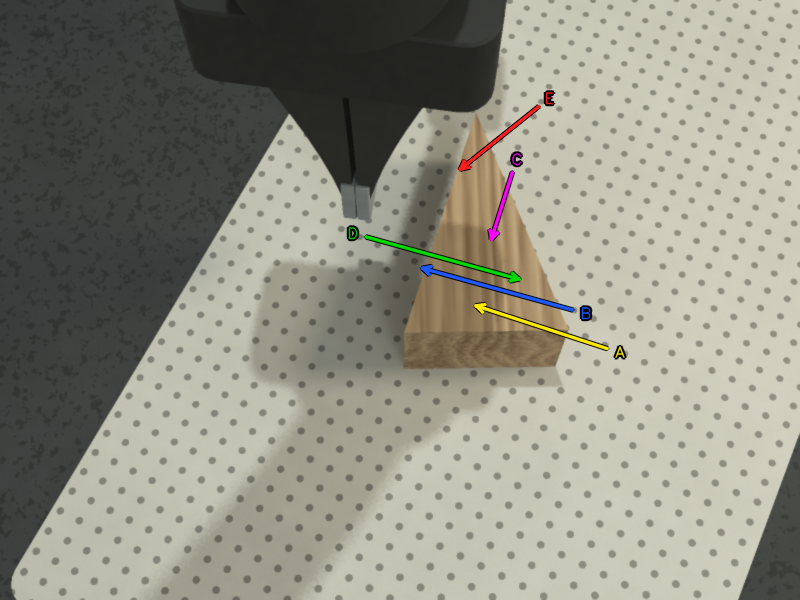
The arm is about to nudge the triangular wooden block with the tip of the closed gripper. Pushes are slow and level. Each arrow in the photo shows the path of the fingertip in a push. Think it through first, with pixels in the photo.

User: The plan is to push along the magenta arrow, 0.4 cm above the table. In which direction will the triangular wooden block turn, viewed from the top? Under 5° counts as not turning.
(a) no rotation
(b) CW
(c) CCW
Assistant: Center of mass: (479, 276)
Path: (512, 172) to (491, 238)
Looking along the push, its line passes 0.1 cm right of the center of mass.
The fingertip meets that side 54° from head-on, so it slides along it, and the force ends up right of the center of mass.
That turns it counterclockwise.
Answer: c
